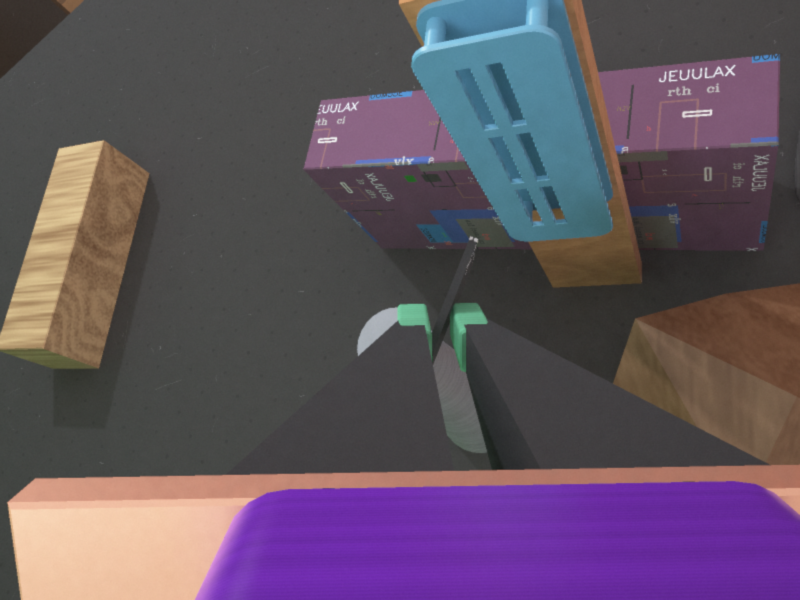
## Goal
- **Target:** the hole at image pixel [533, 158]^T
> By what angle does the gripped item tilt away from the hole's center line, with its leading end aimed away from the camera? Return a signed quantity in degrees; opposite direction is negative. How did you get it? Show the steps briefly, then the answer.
If it were straight, the gripped item would be seen about 66° from end-on
It's seen about 71° from end-on
Its back end leans 71 - 66 = 5° away from the camera, so its leading end points toward the camera
=> -5
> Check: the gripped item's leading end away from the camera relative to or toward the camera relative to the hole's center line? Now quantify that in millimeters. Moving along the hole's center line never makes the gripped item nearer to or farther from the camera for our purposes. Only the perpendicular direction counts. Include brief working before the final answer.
Leading end at [471, 252], hole at [533, 158]
Gap along the axis ≈ 31.8 mm
Pushed straight in, it lands at [479, 152]
Its miss has a component of 4.1 px toward the camera
Scale that way ≈ 1.87 px/mm
Offset = 4.1 / 1.87 = 2.2 mm
=> 2.2 mm toward
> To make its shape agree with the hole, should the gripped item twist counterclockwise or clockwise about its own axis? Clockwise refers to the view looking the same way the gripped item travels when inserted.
Counterclockwise
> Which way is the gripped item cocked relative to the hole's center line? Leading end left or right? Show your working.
Leading end at [471, 252]
20 mm back along its center line: [445, 317]
If it were straight, that would be at [466, 320]
The difference has a component of 21.3 px left
At about 3.74 px/mm, that's 21.3 / 3.74 = 5.7 mm
Its back end leans asin(5.7 / 20) = 17° that way, so its leading end points right
=> Right
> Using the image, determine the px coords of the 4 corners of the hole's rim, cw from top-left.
[516, 134], [529, 133], [548, 179], [536, 180]
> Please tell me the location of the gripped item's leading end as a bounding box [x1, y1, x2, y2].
[465, 235, 478, 266]
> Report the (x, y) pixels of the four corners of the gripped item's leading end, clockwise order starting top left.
[470, 235], [478, 238], [472, 266], [465, 263]
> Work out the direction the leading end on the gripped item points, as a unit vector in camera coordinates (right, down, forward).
[0.38, -0.90, 0.22]
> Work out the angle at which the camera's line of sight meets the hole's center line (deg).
58
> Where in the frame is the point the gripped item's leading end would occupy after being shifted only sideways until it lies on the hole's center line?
[528, 258]
